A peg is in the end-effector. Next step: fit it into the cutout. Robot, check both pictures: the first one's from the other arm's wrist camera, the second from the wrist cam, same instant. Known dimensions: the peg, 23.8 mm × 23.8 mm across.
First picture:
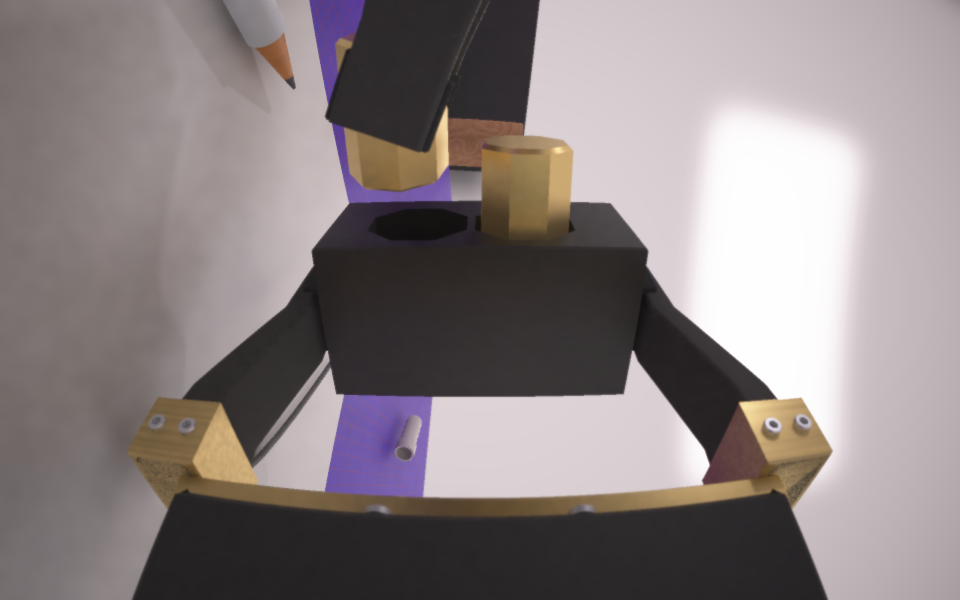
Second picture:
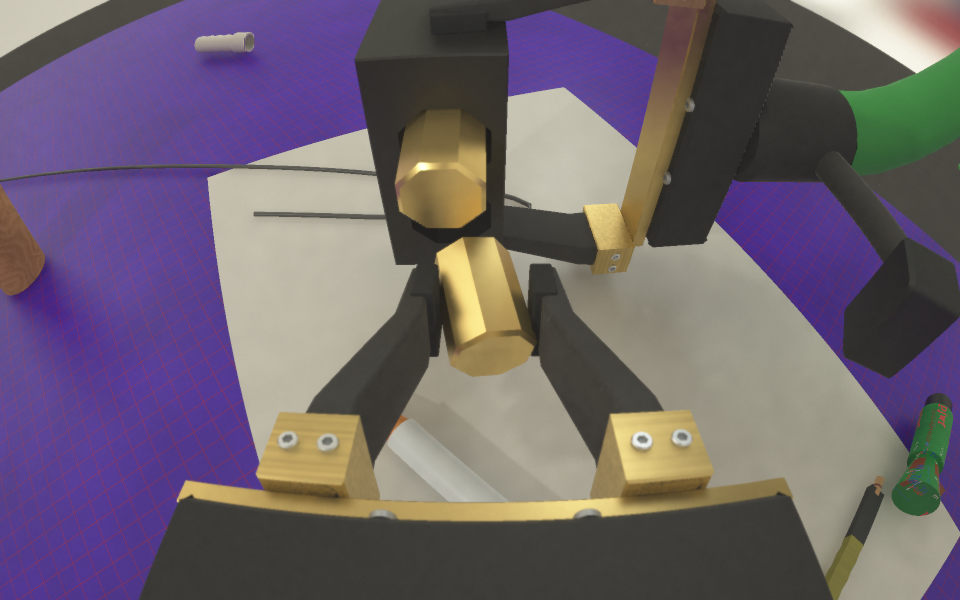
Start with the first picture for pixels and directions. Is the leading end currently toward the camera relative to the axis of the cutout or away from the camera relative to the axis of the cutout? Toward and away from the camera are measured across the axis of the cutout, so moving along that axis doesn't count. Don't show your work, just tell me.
toward
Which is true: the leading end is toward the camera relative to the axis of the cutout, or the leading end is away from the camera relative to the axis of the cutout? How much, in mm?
toward, 6.1 mm
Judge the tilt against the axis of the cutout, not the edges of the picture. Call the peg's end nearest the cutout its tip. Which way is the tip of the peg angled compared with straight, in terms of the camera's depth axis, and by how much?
Away from the camera, 12°
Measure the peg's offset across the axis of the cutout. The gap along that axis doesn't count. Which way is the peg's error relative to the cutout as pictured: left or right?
Left
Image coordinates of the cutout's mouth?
(418, 223)
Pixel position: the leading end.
(399, 172)
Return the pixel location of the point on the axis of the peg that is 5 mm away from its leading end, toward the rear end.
(398, 155)
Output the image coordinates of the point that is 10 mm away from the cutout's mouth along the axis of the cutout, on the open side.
(417, 188)
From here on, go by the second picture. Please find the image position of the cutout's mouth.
(450, 216)
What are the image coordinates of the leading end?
(470, 260)
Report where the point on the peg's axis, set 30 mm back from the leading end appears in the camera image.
(489, 338)
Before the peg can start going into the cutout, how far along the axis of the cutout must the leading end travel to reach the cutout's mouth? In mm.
16.3 mm
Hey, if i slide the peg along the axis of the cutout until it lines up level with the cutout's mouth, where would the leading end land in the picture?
(470, 223)
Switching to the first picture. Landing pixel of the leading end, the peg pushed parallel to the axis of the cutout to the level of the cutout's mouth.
(402, 231)
